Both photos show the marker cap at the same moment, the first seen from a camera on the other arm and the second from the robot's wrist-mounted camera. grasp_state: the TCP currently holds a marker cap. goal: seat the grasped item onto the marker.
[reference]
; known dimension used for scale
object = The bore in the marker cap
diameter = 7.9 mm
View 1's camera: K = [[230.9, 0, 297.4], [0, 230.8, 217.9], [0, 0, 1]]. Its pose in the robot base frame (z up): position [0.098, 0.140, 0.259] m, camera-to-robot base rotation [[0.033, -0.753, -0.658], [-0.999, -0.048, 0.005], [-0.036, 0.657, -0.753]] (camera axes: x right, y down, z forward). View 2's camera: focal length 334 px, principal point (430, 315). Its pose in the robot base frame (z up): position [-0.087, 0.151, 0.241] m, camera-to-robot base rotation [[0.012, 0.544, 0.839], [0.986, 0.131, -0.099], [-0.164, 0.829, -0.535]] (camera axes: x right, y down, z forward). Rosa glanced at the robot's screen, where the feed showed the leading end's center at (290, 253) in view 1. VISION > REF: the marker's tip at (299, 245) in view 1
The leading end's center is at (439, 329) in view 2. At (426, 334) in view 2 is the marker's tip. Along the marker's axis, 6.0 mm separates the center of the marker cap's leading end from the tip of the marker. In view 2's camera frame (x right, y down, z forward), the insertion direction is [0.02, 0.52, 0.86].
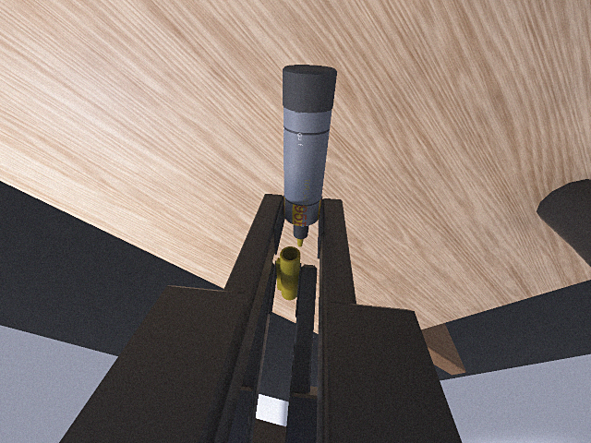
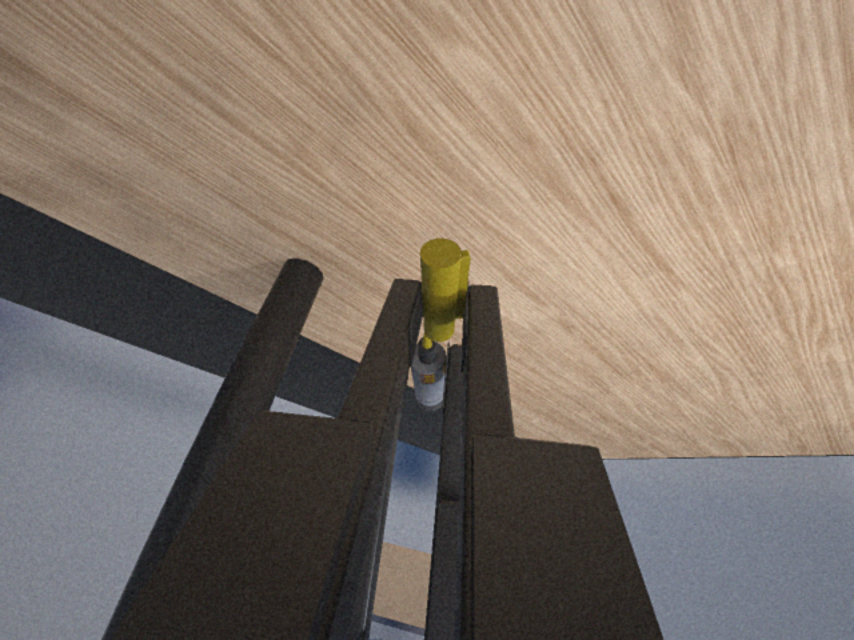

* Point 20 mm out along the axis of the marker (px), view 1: (298, 271)
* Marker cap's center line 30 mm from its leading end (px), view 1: (289, 286)
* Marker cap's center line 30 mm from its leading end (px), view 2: (440, 269)
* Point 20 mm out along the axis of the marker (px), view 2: (424, 304)
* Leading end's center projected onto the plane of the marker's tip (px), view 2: (439, 337)
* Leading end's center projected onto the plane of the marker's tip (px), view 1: (290, 245)
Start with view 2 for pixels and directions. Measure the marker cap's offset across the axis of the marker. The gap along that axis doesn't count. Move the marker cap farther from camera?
Yes
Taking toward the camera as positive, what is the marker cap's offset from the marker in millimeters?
1.2 mm
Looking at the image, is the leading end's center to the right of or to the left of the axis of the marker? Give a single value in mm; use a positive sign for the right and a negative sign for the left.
+4.4
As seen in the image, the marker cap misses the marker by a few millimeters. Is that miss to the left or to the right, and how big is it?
To the right, 4.4 mm
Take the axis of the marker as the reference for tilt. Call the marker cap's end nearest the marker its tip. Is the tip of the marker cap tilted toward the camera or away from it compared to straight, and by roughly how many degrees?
Toward the camera, 3°
